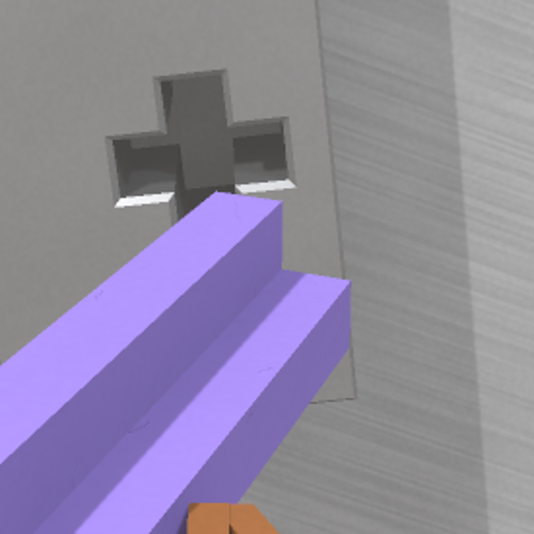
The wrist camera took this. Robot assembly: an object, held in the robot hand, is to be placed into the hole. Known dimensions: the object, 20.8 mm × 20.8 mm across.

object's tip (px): [253, 291]
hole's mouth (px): [200, 162]
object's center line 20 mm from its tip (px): [165, 383]
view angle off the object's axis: 33 degrees
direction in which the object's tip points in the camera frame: [0.40, -0.24, 0.89]
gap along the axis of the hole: 37.4 mm
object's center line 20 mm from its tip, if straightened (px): [259, 386]
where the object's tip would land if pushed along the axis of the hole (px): [246, 174]
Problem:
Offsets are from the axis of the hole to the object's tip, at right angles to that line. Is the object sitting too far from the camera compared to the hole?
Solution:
Yes
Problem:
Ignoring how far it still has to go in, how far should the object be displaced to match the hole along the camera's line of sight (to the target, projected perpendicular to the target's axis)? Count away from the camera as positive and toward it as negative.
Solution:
-1.6 mm
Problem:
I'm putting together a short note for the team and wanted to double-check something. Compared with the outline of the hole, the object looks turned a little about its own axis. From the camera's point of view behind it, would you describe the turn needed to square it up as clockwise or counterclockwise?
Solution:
Counterclockwise
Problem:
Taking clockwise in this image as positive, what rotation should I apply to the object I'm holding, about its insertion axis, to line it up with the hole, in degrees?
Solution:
-7°
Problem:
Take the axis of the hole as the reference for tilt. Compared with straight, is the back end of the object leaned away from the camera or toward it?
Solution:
Away from the camera
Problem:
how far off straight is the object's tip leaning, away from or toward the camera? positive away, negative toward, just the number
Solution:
-2°
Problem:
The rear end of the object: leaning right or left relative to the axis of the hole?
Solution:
left
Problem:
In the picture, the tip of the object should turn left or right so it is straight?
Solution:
left
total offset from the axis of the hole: 6.0 mm
